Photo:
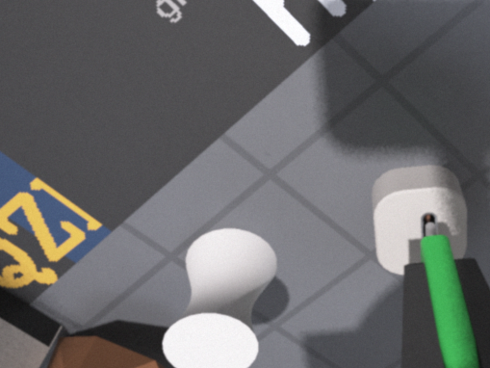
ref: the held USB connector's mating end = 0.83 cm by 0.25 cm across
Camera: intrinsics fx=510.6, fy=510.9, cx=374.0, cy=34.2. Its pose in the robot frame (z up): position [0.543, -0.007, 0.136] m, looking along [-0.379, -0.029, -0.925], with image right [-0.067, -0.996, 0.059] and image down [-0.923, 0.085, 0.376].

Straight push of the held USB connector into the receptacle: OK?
Yes. It's lined up and straight, so guide it straight in.
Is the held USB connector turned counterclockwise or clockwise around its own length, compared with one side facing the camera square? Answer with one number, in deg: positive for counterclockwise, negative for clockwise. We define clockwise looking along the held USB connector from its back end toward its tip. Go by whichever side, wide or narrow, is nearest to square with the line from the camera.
-8
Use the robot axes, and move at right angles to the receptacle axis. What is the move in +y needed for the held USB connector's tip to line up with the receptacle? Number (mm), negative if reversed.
-0.1
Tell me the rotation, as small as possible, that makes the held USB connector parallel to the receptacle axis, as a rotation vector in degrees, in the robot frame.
[0, 0, 0]
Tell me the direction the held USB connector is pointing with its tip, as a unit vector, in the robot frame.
[-0.01, 0.00, -1.00]
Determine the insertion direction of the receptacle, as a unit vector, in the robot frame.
[0.00, 0.00, -1.00]
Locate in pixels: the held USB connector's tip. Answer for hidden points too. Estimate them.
(430, 234)
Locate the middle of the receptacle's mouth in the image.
(429, 227)
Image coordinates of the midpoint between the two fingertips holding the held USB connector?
(438, 270)
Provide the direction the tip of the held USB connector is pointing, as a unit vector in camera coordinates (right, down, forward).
[-0.06, -0.37, 0.93]
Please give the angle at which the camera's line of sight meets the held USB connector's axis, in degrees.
44°
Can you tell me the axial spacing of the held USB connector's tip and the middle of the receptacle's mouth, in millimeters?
2.4 mm
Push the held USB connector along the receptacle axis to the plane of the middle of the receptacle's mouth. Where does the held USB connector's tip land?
(428, 227)
